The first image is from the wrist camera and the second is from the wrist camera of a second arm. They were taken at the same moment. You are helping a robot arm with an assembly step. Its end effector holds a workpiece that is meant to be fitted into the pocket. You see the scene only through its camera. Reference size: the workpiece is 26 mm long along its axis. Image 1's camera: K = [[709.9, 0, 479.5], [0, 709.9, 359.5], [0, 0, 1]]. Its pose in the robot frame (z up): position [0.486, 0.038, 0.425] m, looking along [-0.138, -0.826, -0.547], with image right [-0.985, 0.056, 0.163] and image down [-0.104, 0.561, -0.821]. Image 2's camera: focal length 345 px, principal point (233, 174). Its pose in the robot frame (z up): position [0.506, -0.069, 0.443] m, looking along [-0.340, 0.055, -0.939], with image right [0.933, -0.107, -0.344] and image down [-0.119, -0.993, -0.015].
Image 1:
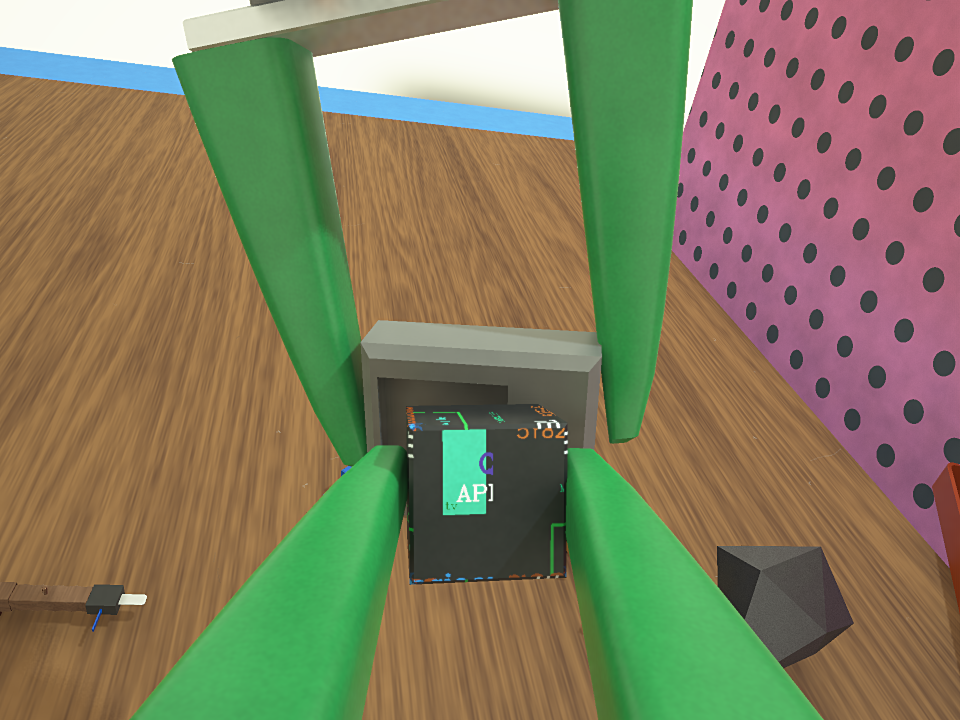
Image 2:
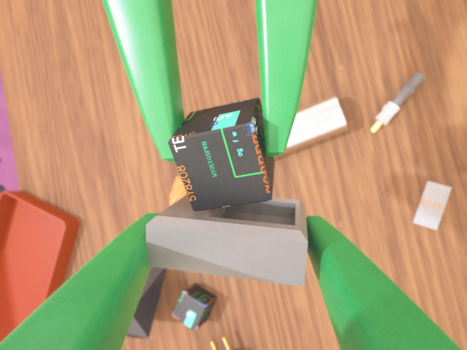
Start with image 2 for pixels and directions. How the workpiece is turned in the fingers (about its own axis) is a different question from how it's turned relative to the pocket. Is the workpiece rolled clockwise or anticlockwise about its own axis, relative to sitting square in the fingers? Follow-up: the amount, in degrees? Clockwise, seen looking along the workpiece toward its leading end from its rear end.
Anticlockwise, 1 degree
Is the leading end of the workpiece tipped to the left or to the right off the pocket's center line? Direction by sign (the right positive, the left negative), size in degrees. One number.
17
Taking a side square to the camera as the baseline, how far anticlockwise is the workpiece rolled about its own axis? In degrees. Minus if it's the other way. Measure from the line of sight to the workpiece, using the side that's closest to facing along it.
-15
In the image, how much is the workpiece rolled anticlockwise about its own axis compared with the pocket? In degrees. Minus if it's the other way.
1
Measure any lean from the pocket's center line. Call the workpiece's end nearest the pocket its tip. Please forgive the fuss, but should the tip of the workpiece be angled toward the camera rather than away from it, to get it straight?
Yes
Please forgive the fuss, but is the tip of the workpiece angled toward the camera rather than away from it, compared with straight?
No
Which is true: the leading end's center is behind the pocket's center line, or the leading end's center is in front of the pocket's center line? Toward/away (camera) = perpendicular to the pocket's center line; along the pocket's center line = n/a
Behind
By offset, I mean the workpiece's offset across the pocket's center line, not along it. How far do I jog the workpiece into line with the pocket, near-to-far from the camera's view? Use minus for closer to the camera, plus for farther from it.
-3.1 mm
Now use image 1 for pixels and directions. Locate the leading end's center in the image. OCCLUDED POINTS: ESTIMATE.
(472, 469)
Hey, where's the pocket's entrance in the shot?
(442, 439)
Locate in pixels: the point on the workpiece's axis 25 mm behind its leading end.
(488, 502)
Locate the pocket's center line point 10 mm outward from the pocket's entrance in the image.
(433, 464)
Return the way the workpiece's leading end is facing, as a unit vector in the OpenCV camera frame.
[-0.12, -0.07, 0.99]
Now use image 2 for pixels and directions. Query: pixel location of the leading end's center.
(237, 186)
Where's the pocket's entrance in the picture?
(256, 209)
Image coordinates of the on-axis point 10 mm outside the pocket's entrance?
(257, 181)
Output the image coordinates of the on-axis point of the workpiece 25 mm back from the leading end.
(217, 120)
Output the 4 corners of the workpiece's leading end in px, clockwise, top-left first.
(210, 175), (273, 164), (270, 200), (196, 211)
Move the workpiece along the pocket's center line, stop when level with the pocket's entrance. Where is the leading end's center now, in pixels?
(236, 206)
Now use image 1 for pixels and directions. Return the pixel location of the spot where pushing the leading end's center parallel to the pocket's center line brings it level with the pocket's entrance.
(477, 451)
